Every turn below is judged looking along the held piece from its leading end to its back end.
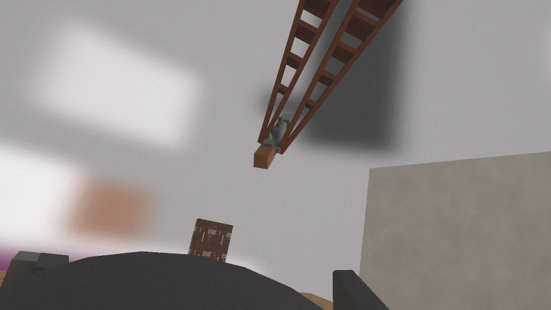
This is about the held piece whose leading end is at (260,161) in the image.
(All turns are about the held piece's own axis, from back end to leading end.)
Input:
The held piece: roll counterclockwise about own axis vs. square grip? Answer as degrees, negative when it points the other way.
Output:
22
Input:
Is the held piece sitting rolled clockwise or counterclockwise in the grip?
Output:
Counterclockwise
